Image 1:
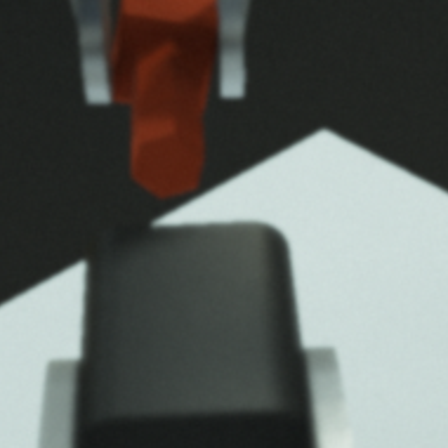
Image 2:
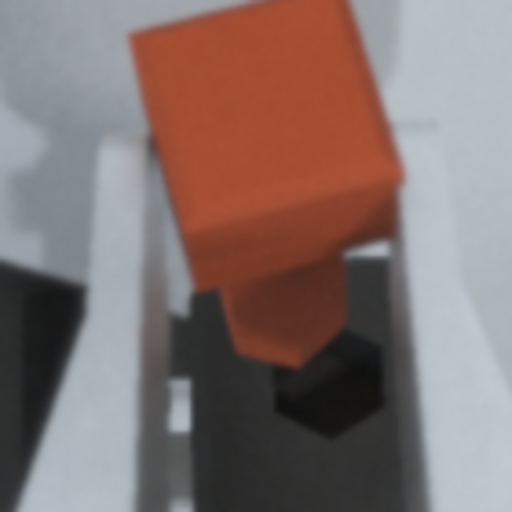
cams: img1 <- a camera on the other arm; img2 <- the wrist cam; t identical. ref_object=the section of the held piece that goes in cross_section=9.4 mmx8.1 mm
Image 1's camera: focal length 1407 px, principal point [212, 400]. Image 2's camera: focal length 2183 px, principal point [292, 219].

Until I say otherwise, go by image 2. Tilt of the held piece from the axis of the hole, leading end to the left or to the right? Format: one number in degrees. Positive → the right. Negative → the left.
1
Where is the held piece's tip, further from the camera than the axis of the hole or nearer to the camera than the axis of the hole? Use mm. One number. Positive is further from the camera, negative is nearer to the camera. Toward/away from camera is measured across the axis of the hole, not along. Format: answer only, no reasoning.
-3.4
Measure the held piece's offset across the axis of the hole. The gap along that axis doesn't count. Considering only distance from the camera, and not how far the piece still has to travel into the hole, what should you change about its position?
Move it farther from the camera
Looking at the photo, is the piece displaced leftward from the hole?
Yes
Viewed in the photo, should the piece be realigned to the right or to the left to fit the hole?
Right
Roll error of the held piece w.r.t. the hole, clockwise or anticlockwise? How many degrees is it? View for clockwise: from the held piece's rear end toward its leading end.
13° anticlockwise
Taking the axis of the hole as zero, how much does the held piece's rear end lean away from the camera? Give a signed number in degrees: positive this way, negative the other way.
1
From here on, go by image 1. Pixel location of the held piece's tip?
[168, 169]
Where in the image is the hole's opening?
[204, 331]
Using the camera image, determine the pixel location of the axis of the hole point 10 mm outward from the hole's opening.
[201, 276]
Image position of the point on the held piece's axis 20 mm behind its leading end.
[165, 87]
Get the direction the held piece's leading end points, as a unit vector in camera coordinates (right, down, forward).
[0.04, 0.66, -0.75]
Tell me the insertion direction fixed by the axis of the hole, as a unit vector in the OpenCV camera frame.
[0.03, 0.67, -0.74]
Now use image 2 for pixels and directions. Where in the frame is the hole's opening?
[328, 378]
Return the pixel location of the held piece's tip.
[283, 312]
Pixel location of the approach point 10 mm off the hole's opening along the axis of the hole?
[328, 341]
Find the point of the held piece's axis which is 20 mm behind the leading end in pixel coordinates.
[273, 208]
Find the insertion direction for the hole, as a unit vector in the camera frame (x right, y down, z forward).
[0.02, 0.37, 0.93]
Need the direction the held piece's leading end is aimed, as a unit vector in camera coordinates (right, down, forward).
[0.03, 0.37, 0.93]
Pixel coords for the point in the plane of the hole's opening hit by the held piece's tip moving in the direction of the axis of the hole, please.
[289, 418]
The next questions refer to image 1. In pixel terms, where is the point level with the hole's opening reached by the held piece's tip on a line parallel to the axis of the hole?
[171, 309]
